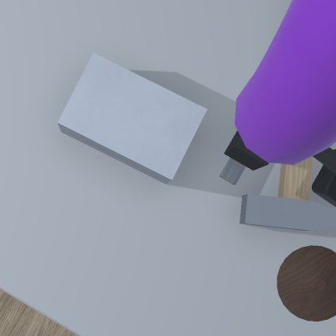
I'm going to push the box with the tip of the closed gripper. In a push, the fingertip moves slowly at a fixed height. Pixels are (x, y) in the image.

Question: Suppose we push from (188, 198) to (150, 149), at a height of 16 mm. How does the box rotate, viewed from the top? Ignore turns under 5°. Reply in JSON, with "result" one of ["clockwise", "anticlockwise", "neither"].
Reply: {"result": "neither"}
